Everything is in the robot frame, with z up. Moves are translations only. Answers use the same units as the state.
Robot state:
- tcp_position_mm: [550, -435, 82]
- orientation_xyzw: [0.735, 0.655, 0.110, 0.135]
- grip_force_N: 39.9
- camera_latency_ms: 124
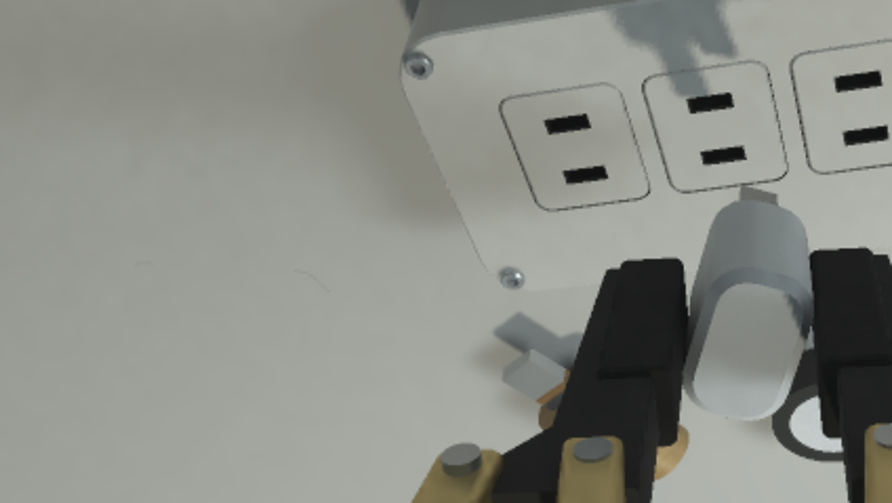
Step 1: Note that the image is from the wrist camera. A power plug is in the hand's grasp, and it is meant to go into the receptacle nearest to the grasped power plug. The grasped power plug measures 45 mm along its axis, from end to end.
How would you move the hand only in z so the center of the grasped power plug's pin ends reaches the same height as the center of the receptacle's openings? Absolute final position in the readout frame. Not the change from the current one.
[550, -435, 57]
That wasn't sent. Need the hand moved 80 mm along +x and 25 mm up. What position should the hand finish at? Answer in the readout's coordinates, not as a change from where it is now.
[630, -435, 107]
